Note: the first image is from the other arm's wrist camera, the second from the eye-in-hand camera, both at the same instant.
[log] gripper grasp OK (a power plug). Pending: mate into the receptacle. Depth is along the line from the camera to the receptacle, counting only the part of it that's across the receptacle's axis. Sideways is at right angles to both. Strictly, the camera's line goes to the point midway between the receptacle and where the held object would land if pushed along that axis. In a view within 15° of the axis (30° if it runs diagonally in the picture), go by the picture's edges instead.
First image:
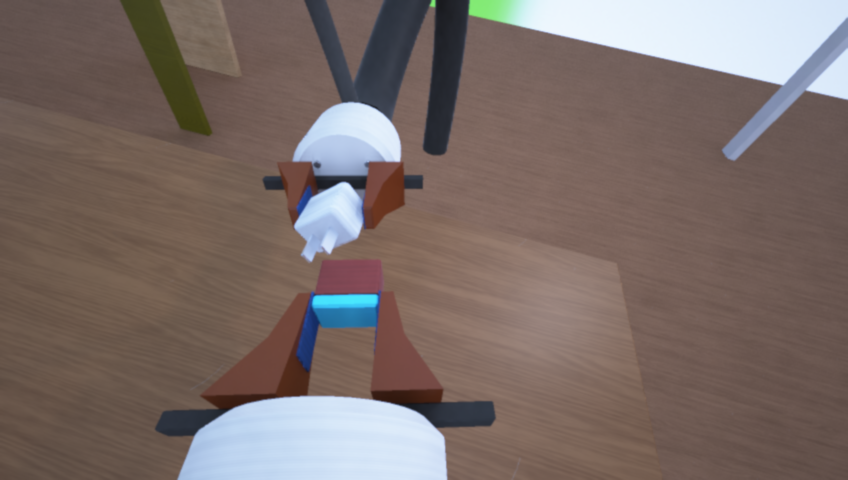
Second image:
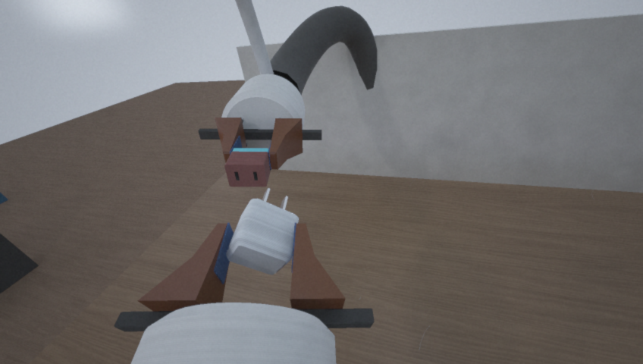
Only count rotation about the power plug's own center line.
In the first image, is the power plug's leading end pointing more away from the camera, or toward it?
Toward
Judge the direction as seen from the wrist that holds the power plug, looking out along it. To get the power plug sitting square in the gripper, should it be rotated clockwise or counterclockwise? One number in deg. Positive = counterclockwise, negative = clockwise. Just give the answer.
30
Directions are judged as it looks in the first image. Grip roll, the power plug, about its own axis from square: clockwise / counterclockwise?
Counterclockwise
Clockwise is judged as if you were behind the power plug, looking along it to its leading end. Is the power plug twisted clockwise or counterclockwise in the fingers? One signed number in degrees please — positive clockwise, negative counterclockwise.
30
